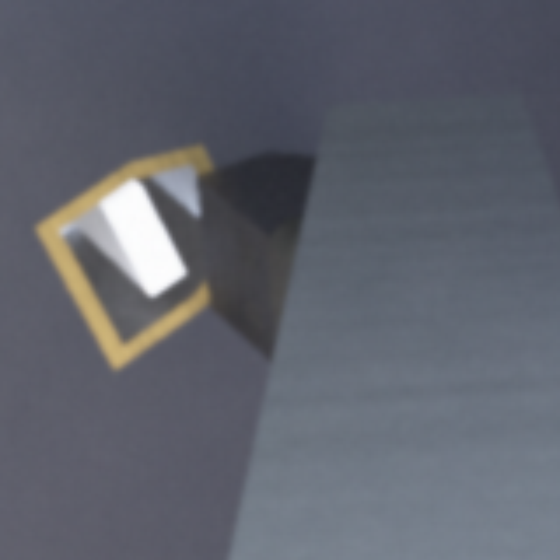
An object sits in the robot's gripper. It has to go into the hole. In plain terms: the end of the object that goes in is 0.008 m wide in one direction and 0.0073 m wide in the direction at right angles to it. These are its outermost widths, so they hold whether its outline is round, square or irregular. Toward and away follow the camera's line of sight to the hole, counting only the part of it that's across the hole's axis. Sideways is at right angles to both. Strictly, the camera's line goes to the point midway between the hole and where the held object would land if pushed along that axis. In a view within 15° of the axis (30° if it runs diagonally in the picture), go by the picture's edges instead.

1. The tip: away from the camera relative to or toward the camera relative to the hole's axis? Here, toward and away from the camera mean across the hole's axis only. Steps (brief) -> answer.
Tip at [259, 219], hole at [152, 247]
Gap along the axis ≈ 0.2 mm
Pushed straight in, it lands at [258, 218]
Its miss has a component of 62.1 px away from the camera
Scale that way ≈ 14.8 px/mm
Offset = 62.1 / 14.8 = 4.2 mm
Answer: Away
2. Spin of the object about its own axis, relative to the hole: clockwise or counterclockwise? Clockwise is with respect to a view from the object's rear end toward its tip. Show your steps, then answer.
Across its tip, its midline runs from [200, 240] to [318, 199]
Matched to the hole, that would run from [205, 257] to [313, 181]
So it's rolled about 18° clockwise
Answer: Clockwise
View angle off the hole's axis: 37°
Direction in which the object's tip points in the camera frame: [-0.55, -0.32, 0.78]
